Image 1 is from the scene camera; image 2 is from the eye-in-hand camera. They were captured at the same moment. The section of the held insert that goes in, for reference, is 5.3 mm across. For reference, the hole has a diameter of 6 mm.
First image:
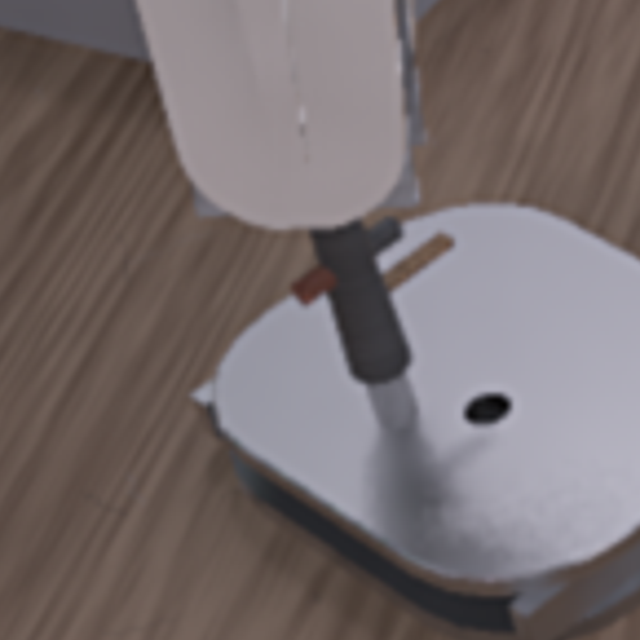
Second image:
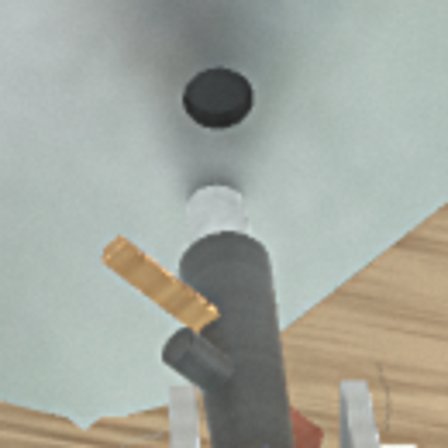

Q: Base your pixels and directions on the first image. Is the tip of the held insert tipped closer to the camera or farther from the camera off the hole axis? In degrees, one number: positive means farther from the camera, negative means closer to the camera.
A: 3
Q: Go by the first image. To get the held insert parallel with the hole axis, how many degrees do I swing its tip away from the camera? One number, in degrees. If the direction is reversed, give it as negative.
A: -3
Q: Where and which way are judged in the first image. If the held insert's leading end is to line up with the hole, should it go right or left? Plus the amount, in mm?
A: Right, 10.4 mm
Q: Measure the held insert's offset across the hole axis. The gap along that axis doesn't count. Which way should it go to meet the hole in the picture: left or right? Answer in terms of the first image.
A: Right
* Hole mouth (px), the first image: (487, 409)
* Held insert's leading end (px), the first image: (398, 414)
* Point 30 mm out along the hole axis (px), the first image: (433, 216)
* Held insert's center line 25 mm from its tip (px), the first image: (347, 263)
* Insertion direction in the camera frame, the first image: [0.09, 0.78, 0.62]
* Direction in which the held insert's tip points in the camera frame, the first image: [0.09, 0.74, 0.66]
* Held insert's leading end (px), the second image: (215, 209)
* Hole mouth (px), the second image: (218, 98)
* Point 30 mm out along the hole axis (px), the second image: (235, 315)
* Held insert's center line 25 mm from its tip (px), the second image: (244, 394)
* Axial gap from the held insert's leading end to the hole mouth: 0.6 mm
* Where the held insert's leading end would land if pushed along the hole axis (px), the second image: (215, 205)
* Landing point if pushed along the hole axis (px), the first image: (399, 418)
